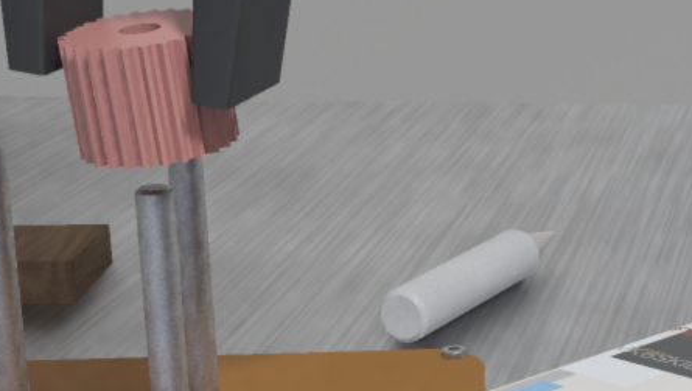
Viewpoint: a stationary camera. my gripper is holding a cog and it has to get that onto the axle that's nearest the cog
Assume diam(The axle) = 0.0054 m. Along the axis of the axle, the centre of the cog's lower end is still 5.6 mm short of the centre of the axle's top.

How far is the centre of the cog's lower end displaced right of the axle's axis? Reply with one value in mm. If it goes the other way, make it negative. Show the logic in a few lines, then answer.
Bottom at (160, 144), axle at (153, 187)
Gap along the axis ≈ 5.6 mm
Pushed straight on, it lands at (163, 182)
Its miss has a component of 10.5 px right
Scale that way ≈ 7.16 px/mm
Offset = 10.5 / 7.16 = 1.5 mm
So: 1.5

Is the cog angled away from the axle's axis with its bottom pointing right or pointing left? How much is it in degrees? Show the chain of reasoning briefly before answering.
Bottom at (160, 144)
10 mm back along its center line: (148, 77)
If it were straight, that would be at (155, 75)
The difference has a component of 6.9 px left
At about 7.25 px/mm, that's 6.9 / 7.25 = 1.0 mm
Its rear end leans asin(1.0 / 10) = 6° that way, so its bottom points right
So: right, 6°

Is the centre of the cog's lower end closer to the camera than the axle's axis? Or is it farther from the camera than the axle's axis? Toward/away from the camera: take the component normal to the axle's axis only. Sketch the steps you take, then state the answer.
Bottom at (160, 144), axle at (153, 187)
Gap along the axis ≈ 5.6 mm
Pushed straight on, it lands at (163, 182)
Its miss has a component of 4.1 px farther from the camera
Scale that way ≈ 1.49 px/mm
Offset = 4.1 / 1.49 = 2.8 mm
So: farther

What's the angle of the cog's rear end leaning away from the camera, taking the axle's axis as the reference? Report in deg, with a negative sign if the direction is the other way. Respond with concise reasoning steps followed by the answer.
If it were straight, the cog would be seen about 79° from end-on
It's seen about 74° from end-on
Its rear end leans 79 - 74 = 5° closer to the camera, so its bottom points farther from the camera
So: -5

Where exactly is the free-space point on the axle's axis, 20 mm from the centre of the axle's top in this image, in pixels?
(142, 48)

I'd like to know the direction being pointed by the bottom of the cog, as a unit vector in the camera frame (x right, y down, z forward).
[0.07, 0.92, 0.39]
